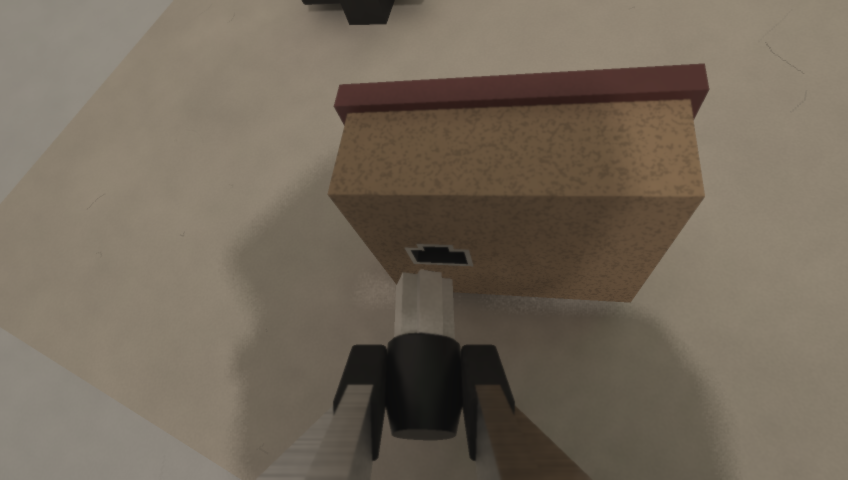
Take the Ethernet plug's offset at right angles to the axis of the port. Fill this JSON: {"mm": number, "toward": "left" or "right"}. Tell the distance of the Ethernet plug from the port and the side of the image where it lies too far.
{"mm": 2.9, "toward": "left"}
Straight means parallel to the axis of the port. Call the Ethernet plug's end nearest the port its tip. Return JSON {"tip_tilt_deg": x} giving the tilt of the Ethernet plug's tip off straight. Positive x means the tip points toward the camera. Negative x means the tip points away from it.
{"tip_tilt_deg": -10}
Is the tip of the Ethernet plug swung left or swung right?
It's swung left.
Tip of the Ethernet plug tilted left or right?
Left
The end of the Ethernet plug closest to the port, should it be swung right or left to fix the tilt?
It should be swung right.
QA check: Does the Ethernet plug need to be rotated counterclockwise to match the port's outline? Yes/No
Yes
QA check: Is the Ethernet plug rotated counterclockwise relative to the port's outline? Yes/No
No
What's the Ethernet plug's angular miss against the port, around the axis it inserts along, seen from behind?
27 degrees clockwise
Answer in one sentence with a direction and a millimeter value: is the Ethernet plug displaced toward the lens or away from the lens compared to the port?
It is displaced 2.2 mm away from the lens.
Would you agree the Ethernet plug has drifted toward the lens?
No
